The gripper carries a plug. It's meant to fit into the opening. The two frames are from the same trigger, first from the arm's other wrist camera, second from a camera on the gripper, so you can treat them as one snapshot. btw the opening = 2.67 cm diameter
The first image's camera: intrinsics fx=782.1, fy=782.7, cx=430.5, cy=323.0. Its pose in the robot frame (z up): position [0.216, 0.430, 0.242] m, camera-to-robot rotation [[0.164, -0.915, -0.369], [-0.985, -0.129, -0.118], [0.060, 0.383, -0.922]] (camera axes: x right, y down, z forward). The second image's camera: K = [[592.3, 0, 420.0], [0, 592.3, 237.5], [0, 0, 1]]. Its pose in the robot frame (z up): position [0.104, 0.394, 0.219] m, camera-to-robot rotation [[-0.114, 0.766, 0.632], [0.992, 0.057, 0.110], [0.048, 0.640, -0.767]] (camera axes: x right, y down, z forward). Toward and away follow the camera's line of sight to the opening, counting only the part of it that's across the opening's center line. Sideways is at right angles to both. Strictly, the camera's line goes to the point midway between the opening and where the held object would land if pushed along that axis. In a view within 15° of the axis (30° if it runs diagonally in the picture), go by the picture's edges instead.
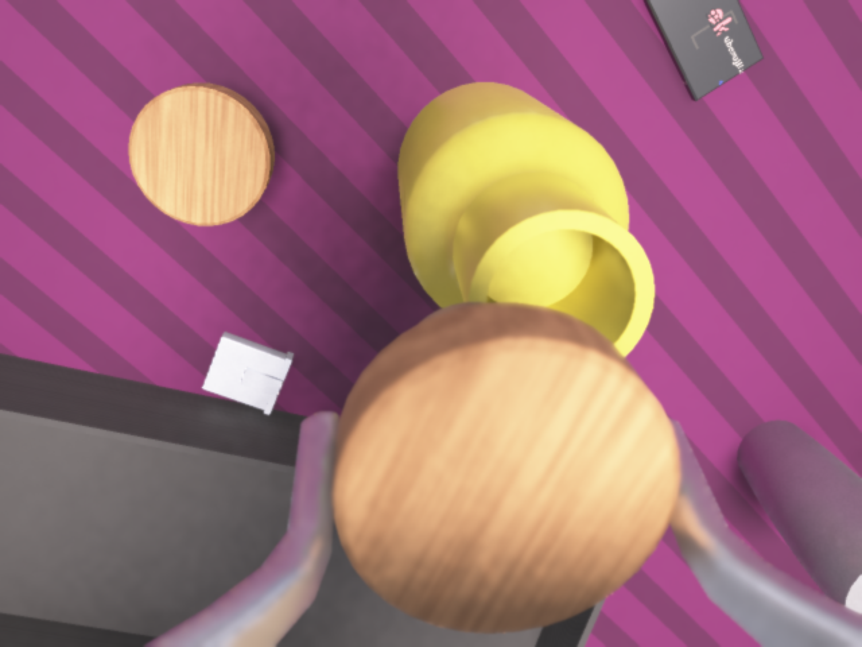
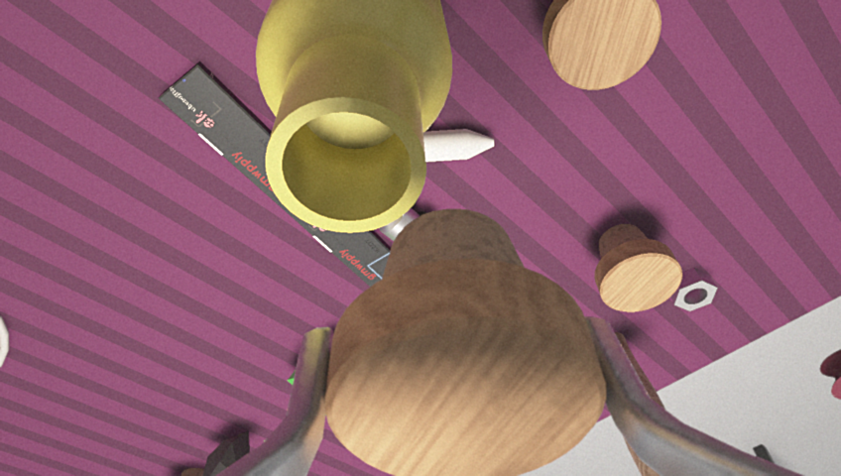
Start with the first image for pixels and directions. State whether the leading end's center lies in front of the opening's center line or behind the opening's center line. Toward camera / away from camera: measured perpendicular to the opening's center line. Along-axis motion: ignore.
In front

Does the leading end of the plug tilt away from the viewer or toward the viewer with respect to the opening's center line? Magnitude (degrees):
Toward, 1°

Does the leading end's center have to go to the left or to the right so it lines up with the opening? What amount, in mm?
Right, 17.2 mm

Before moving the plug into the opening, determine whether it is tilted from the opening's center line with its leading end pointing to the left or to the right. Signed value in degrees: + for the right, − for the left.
-1
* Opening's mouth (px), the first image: (561, 302)
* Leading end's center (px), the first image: (470, 371)
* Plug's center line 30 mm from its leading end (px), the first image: (508, 495)
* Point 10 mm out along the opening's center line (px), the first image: (574, 324)
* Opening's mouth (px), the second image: (347, 170)
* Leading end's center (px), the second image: (451, 257)
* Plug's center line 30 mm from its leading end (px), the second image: (464, 407)
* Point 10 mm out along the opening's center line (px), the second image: (344, 199)
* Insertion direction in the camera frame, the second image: [-0.05, -0.64, 0.77]
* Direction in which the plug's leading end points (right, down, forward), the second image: [-0.02, -0.64, 0.77]
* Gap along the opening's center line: 28.1 mm
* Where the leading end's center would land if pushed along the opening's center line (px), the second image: (439, 167)
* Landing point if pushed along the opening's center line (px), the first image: (453, 300)

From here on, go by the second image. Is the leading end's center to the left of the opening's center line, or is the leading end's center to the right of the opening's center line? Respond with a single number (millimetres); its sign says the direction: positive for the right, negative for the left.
19.1

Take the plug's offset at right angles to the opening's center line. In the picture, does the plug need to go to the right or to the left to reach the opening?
It needs to go to the left.
